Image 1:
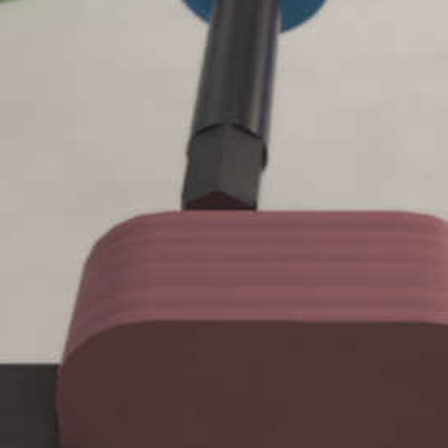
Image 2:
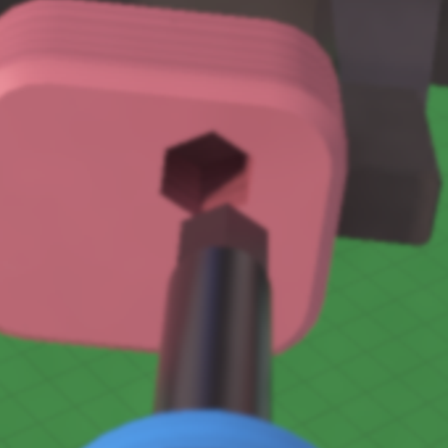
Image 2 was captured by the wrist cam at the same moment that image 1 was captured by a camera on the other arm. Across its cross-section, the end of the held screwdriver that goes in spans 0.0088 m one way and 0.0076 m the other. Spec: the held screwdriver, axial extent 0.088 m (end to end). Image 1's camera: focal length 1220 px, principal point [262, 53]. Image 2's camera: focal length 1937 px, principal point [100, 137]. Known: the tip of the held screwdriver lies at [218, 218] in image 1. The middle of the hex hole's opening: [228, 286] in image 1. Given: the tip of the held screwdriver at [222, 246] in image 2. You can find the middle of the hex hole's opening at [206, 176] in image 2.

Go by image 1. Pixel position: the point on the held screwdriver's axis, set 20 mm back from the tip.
[234, 101]

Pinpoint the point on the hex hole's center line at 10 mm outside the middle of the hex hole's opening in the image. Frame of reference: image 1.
[232, 222]

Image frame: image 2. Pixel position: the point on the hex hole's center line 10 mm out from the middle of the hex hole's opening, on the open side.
[207, 229]

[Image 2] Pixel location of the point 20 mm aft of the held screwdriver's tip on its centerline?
[216, 349]

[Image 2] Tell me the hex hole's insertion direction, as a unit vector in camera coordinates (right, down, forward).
[0.05, -0.45, 0.89]

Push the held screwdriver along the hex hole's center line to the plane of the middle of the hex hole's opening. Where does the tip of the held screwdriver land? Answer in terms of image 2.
[221, 183]

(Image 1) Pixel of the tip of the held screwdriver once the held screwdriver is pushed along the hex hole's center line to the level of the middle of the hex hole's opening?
[212, 292]

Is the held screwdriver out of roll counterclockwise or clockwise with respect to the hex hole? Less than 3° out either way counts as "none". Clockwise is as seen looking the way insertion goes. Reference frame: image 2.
none

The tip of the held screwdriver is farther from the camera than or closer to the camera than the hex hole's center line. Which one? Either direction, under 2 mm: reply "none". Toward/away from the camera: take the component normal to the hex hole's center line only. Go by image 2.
none

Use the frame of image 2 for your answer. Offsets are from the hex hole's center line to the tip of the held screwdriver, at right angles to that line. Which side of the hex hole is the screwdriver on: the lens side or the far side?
the far side

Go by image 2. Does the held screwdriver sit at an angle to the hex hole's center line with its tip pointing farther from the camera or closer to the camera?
Farther

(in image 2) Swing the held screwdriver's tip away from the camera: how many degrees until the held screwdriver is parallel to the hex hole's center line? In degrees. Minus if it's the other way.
-6

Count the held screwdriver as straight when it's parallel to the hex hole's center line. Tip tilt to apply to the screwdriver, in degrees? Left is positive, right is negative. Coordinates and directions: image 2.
+2°

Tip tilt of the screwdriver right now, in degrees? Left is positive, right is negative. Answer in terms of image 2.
-2°

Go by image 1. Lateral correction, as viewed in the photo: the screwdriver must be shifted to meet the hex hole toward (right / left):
Right

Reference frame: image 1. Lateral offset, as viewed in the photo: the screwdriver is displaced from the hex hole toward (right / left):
Left
